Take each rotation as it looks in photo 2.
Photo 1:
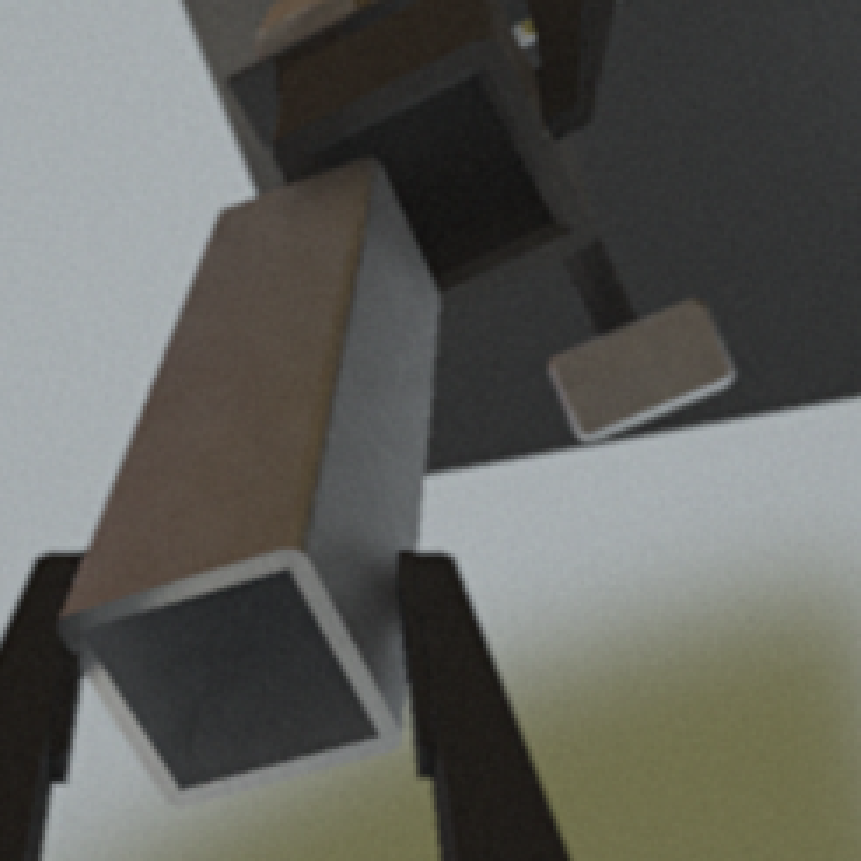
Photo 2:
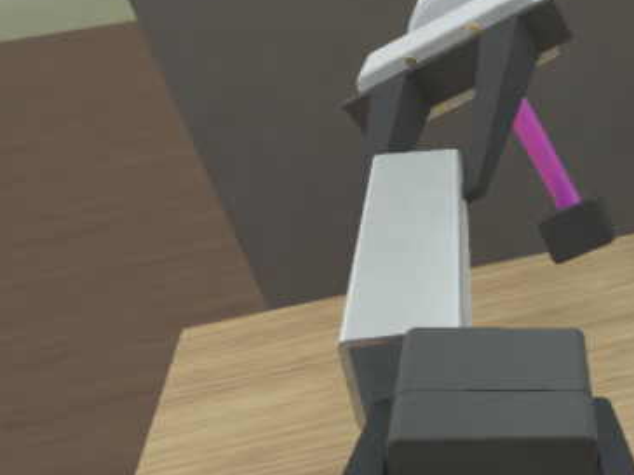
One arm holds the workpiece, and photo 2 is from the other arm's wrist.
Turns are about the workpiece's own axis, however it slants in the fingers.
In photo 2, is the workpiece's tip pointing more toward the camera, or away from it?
toward

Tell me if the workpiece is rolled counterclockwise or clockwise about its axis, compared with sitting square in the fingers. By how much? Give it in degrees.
26 deg clockwise
